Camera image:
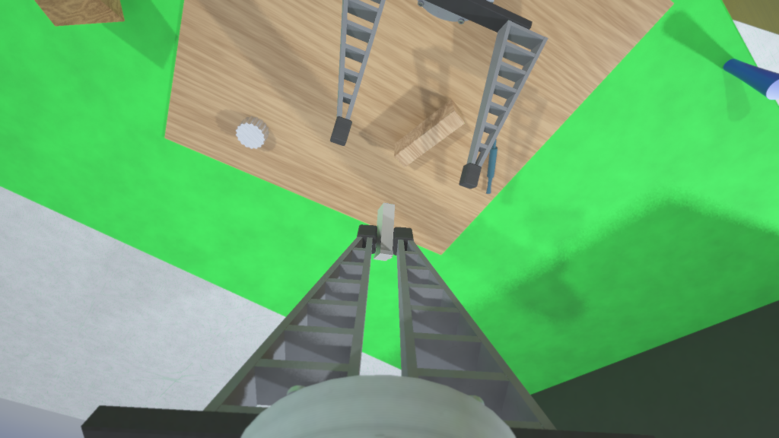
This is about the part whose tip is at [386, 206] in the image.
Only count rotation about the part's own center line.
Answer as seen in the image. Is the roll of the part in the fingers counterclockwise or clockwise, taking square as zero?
Clockwise

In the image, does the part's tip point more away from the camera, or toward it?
Away
